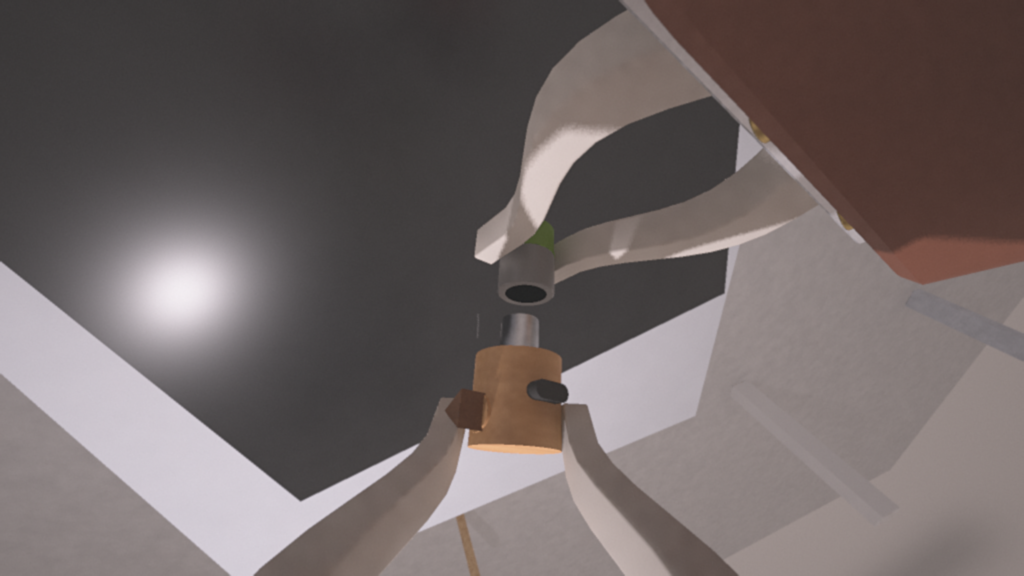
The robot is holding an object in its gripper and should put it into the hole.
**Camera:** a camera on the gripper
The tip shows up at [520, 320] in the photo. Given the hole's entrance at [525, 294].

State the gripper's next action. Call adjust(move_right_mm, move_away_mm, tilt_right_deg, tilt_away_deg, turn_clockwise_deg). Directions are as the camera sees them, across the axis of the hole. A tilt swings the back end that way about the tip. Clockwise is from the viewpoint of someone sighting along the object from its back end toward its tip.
adjust(1.4, -0.8, 0, 0, 0)
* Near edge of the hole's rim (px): [526, 284]
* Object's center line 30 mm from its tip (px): [515, 421]
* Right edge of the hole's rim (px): [546, 295]
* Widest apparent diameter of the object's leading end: 36 px
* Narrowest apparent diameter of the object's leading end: 14 px
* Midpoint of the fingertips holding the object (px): [513, 414]
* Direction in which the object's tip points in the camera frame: [0.05, -0.89, 0.45]
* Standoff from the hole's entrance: 8.7 mm
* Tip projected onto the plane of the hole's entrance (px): [521, 295]
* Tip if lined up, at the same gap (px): [525, 319]
